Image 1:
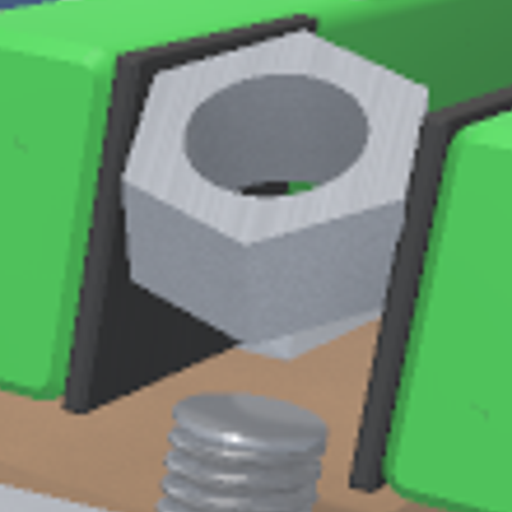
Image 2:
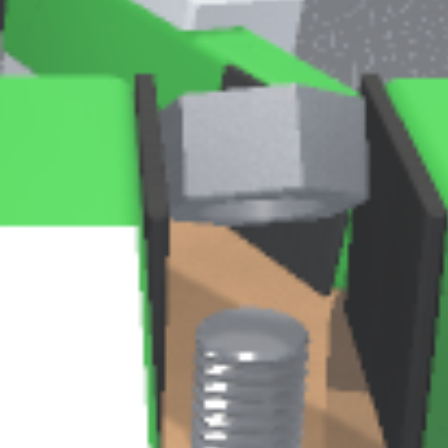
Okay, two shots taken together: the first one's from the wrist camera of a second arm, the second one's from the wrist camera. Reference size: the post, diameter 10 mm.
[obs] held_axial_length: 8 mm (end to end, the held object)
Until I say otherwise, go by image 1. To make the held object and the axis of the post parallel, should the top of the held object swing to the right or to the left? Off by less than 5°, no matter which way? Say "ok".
Right

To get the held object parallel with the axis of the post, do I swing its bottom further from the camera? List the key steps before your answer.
If it were straight, the held object would be seen about 76° from end-on
It's seen about 46° from end-on
Its top leans 76 - 46 = 30° nearer to the camera, so its bottom points further from the camera
Answer: No

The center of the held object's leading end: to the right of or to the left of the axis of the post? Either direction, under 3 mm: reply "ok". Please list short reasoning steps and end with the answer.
Bottom at (278, 240), post at (251, 415)
Gap along the axis ≈ 11.2 mm
Pushed straight on, it lands at (248, 414)
Its miss has a component of 3.3 px to the left
Scale that way ≈ 16.41 px/mm
Offset = 3.3 / 16.41 = 0.2 mm
Answer: ok
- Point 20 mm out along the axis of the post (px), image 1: (307, 96)
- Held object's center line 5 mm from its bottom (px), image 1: (276, 179)
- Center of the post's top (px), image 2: (252, 330)
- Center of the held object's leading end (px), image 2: (261, 209)
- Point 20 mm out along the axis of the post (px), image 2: (263, 108)
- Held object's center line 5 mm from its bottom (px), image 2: (258, 150)
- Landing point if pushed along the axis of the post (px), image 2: (255, 330)
